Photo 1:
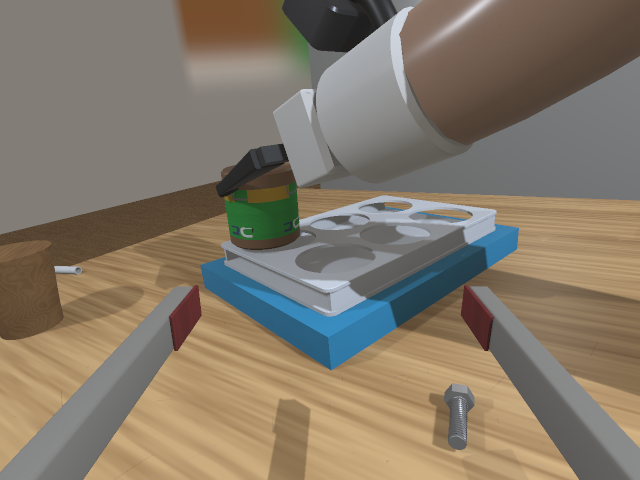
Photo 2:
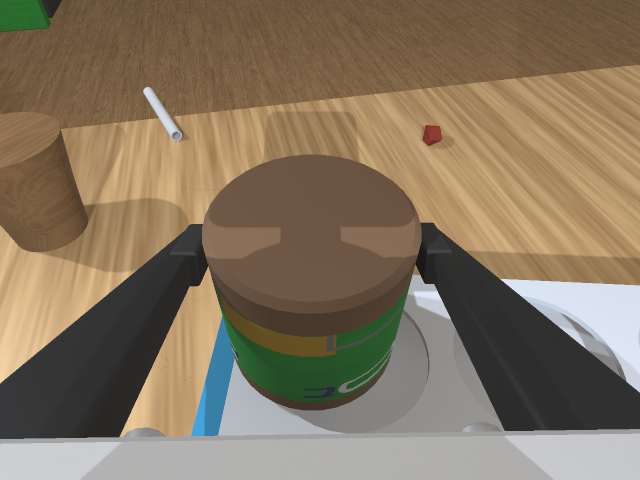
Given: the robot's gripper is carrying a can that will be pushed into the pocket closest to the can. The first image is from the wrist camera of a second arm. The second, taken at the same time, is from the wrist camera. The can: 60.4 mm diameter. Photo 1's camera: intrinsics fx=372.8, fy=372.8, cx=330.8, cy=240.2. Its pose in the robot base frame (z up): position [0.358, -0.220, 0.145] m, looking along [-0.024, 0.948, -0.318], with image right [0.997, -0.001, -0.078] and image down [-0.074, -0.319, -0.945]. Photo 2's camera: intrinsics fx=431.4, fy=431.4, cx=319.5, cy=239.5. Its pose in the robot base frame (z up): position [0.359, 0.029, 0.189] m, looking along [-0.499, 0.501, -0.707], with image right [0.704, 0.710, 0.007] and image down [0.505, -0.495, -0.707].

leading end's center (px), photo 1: [266, 238]
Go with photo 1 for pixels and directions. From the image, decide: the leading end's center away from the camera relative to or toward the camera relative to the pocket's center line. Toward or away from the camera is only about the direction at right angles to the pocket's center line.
toward
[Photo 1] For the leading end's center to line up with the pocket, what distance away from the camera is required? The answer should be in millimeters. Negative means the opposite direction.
3.6
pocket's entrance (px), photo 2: [347, 350]
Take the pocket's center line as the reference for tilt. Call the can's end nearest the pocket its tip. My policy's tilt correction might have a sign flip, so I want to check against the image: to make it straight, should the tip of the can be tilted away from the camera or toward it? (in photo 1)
The tip should be tilted toward the camera.
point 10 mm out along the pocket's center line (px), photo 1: [280, 228]
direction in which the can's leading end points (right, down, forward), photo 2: [-0.01, 0.68, 0.74]
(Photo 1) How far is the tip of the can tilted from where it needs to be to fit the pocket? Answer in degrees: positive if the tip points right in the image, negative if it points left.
-2°
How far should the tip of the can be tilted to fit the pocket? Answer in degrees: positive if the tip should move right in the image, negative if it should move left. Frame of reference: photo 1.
+2°
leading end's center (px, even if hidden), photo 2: [312, 333]
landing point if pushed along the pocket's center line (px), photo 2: [312, 339]
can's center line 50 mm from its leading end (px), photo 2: [312, 246]
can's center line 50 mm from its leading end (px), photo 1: [259, 181]
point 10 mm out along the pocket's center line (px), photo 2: [349, 336]
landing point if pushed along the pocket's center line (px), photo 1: [266, 242]
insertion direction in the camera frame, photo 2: [-0.01, 0.71, 0.71]
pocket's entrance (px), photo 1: [281, 239]
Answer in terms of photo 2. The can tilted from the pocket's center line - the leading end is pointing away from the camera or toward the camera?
away
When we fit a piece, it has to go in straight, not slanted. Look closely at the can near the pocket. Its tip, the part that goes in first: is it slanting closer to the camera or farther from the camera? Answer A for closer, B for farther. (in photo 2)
B
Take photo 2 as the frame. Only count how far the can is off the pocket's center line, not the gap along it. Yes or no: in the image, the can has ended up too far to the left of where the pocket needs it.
Yes
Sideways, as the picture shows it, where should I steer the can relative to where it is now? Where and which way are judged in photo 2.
Further right
